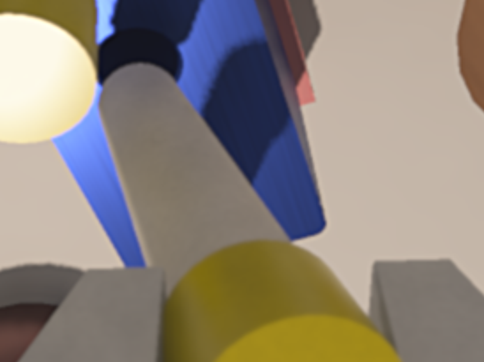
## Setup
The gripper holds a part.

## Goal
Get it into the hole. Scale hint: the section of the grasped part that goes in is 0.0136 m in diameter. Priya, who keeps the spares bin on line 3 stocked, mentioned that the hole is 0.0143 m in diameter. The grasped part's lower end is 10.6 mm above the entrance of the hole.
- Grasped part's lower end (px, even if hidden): (139, 104)
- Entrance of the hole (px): (137, 65)
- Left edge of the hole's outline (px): (95, 65)
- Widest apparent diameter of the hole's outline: 84 px
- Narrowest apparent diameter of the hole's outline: 68 px
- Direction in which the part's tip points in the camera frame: [-0.21, -0.29, 0.93]
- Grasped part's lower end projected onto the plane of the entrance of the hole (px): (138, 65)
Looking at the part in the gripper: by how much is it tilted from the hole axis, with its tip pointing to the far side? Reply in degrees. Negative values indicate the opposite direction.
+24
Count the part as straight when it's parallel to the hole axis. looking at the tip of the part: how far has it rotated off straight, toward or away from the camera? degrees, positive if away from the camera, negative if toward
+24°
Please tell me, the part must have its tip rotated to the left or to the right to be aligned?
To the right.
